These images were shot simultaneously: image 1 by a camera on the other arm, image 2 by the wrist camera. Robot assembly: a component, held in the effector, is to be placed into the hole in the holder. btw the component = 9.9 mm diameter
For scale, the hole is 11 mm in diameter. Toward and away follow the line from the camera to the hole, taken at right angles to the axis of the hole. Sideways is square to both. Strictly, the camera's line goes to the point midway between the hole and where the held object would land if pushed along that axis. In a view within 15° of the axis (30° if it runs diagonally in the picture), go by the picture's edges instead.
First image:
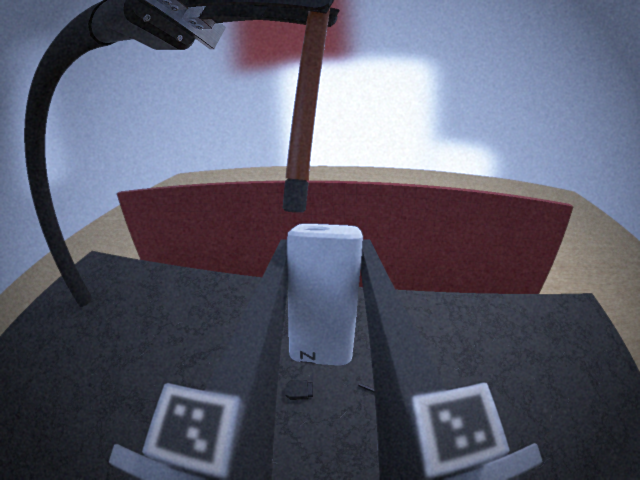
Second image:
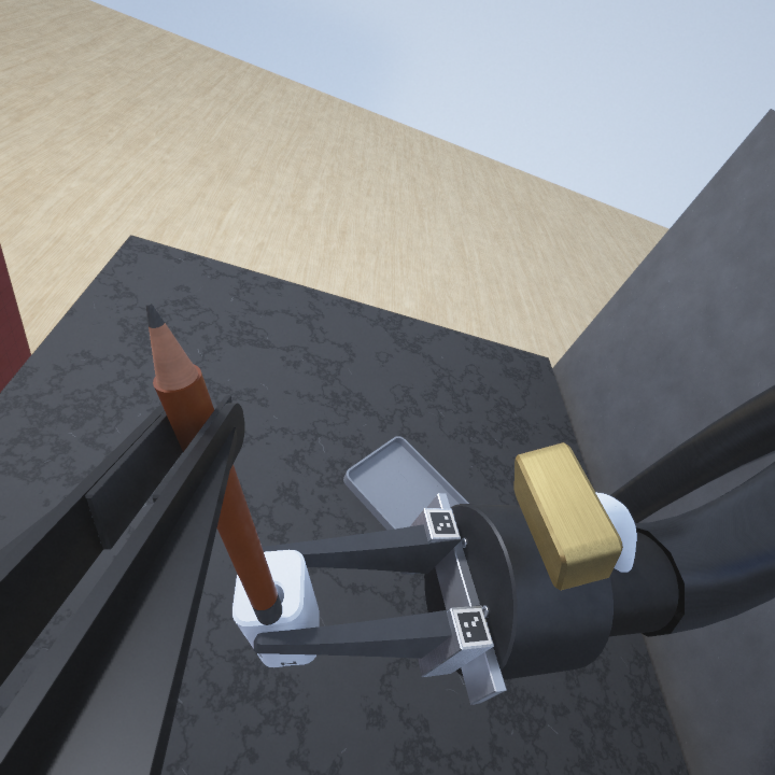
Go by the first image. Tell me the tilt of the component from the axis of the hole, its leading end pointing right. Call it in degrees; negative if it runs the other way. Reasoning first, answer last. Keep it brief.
Leading end at (293, 211)
50 mm back along its center line: (306, 97)
If it were straight, that would be at (298, 97)
The difference has a component of 8.0 px right
At about 2.34 px/mm, that's 8.0 / 2.34 = 3.4 mm
Its rear end leans asin(3.4 / 50) = 4° that way, so its leading end points left
Answer: -4
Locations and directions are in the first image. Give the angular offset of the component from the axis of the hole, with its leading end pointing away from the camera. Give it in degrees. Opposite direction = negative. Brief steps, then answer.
If it were straight, the component would be seen about 85° from end-on
It's seen about 84° from end-on
Its rear end leans 85 - 84 = 1° toward the camera, so its leading end points away from the camera
Answer: 1
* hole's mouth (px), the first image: (315, 228)
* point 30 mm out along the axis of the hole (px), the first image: (317, 158)
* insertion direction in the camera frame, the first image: [-0.04, 0.98, 0.20]
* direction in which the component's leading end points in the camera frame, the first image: [-0.10, 0.97, 0.21]
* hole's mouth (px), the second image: (270, 596)
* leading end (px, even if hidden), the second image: (270, 612)
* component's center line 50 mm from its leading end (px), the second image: (242, 543)
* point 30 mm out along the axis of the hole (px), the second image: (255, 564)
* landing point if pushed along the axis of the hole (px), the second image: (273, 619)
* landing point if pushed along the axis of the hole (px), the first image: (293, 227)
